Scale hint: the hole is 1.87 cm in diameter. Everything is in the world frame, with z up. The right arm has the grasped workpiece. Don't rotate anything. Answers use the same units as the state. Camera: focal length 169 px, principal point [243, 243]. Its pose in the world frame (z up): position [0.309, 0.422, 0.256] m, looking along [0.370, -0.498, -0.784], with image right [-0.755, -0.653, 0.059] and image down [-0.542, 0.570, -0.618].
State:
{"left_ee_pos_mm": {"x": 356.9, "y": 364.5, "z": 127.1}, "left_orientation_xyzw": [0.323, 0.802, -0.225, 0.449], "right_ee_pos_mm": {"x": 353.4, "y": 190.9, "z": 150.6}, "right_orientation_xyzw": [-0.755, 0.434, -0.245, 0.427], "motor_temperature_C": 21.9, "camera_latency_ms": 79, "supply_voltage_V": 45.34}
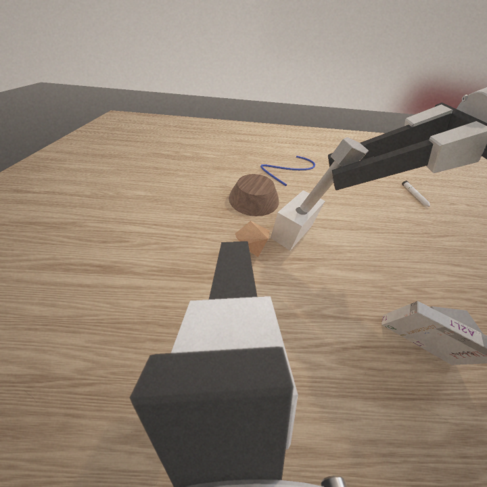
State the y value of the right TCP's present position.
190.9 mm
